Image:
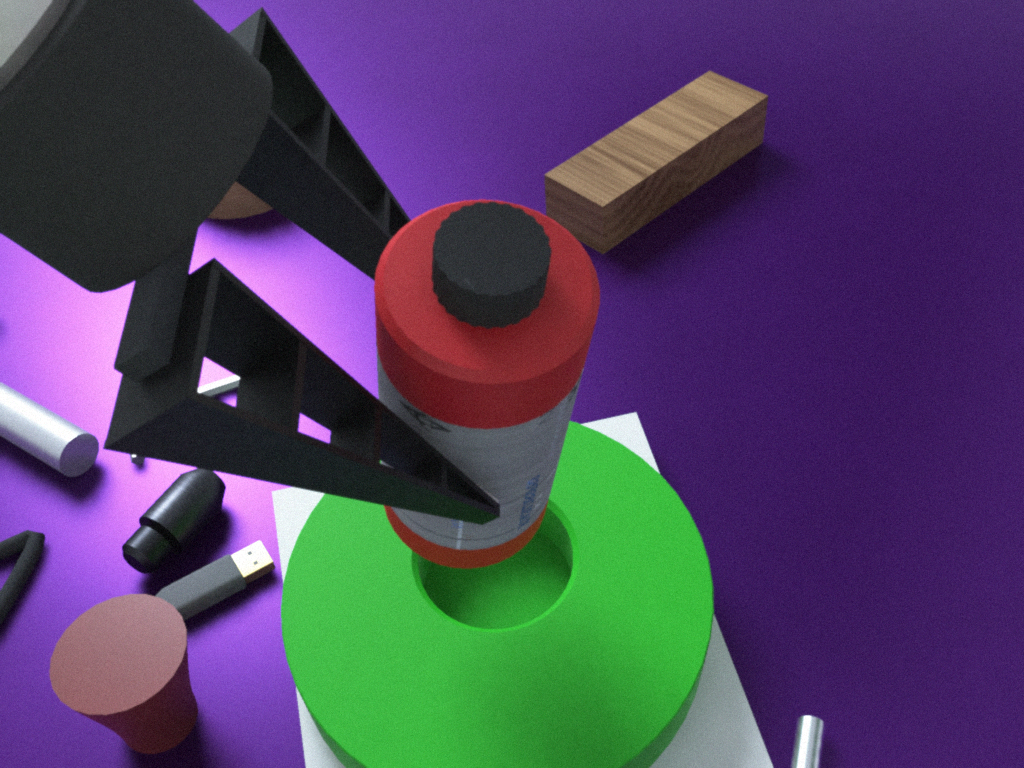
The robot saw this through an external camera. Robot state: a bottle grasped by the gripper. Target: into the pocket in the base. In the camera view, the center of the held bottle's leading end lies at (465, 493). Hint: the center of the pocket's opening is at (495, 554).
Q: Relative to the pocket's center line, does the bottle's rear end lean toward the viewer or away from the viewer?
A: toward

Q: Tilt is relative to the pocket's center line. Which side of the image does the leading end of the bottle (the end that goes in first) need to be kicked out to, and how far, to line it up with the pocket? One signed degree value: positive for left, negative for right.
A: -6°

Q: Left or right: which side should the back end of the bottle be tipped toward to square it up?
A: Left

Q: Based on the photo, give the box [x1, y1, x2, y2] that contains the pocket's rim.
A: [417, 488, 572, 625]

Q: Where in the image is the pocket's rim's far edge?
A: (487, 488)

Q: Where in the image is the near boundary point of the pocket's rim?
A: (504, 625)

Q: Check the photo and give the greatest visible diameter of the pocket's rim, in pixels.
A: 156

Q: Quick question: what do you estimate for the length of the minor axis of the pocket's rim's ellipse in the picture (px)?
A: 137

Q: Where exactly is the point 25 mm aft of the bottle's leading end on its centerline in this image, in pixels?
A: (469, 455)

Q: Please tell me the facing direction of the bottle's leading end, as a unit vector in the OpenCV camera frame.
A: [-0.08, 0.51, 0.85]

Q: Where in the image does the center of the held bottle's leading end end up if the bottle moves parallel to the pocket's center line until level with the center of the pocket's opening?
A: (473, 555)

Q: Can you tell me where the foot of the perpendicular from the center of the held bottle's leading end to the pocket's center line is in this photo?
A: (489, 491)
